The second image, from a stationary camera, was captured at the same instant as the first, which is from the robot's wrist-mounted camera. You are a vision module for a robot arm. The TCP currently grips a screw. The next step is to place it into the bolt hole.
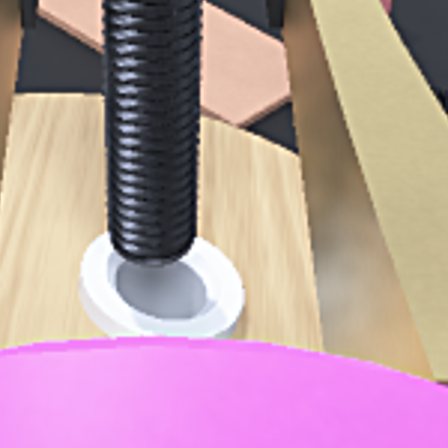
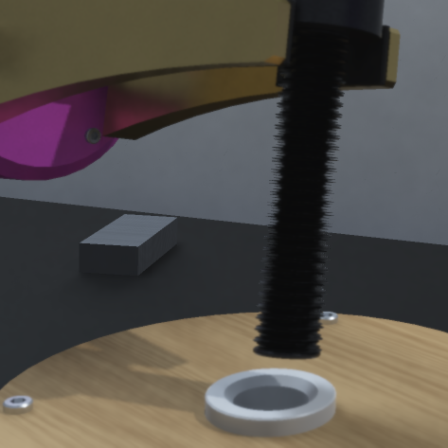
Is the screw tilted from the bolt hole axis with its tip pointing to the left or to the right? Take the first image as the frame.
Right
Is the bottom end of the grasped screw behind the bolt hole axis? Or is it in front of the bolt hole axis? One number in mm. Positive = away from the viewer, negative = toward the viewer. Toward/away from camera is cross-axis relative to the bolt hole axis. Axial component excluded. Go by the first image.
0
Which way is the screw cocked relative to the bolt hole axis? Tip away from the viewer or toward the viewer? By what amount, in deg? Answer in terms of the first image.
Away, 8.7 degrees
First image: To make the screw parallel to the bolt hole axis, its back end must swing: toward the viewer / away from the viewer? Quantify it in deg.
Away, 8.7 degrees
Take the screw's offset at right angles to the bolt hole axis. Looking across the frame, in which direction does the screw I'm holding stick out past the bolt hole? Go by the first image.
To the left.
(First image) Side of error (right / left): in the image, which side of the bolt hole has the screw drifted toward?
Left
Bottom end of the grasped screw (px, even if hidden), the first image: (152, 234)
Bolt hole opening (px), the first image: (163, 277)
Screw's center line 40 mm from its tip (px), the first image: (152, 47)
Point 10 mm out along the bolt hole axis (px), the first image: (175, 231)
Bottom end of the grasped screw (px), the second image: (286, 354)
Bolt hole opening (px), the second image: (271, 391)
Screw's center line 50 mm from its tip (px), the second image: (307, 136)
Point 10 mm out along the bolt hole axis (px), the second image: (272, 349)
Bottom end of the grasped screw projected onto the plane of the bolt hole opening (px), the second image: (285, 388)
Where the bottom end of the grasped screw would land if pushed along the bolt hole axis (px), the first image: (143, 271)
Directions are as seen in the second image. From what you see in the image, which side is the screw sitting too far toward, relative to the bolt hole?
The right
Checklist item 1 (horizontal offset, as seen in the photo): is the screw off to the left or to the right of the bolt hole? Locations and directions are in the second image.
Right
